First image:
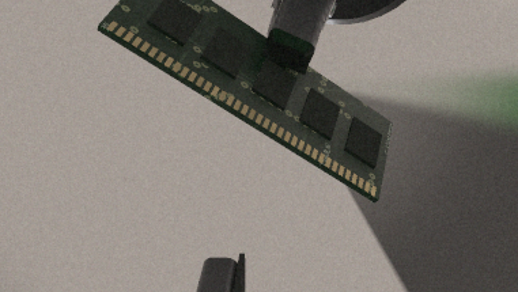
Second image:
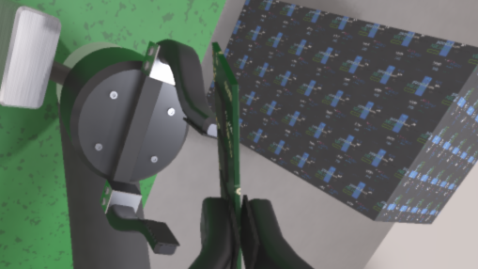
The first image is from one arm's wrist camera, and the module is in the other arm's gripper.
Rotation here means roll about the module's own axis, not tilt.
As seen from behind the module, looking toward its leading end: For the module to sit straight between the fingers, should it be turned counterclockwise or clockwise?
clockwise
